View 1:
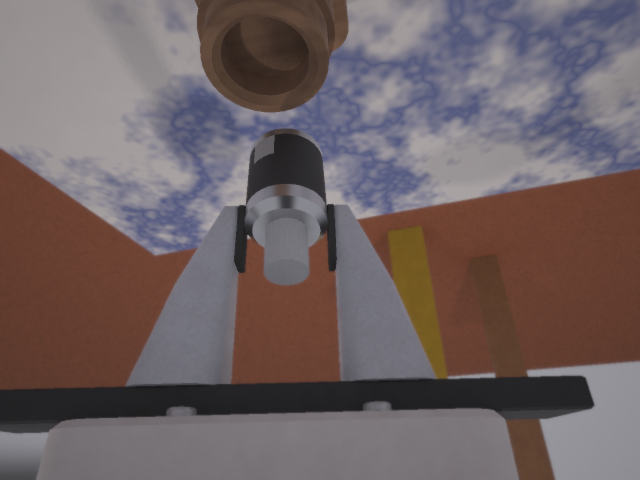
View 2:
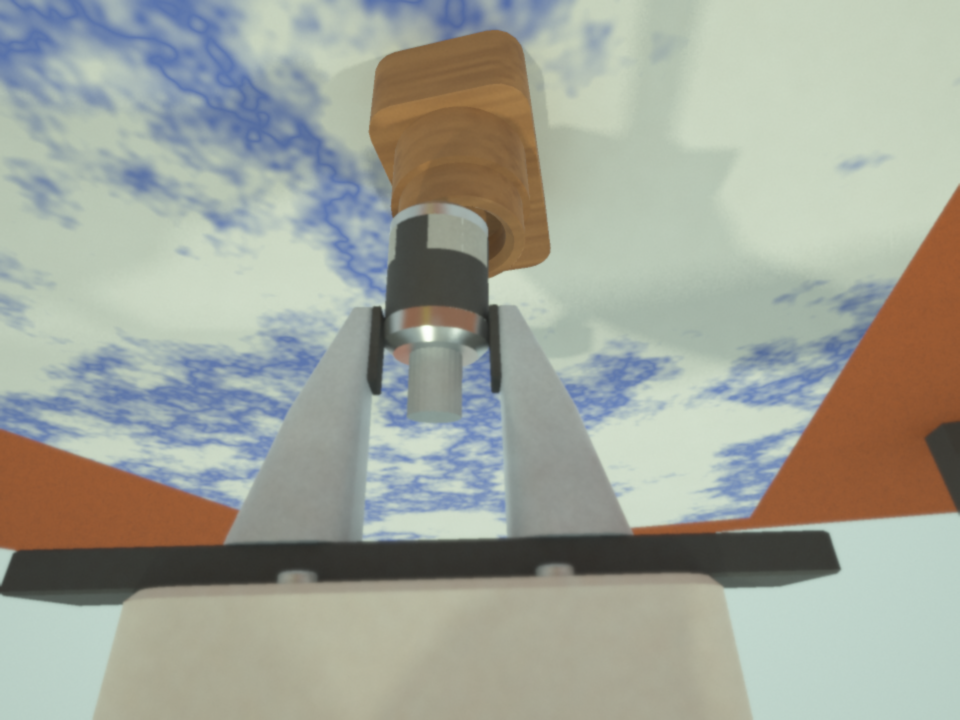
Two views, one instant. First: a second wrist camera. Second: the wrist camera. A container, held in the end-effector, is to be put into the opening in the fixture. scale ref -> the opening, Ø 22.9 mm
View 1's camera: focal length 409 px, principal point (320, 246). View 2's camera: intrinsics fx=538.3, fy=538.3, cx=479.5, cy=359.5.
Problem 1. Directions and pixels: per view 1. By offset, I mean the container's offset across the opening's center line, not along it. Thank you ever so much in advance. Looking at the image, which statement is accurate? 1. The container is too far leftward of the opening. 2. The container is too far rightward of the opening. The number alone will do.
2
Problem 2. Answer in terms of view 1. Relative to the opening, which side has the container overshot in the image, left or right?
Right
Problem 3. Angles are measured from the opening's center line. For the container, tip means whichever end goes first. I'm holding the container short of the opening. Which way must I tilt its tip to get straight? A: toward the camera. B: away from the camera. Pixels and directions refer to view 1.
A
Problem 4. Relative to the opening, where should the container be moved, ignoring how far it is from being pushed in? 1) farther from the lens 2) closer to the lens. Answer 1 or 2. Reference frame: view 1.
2
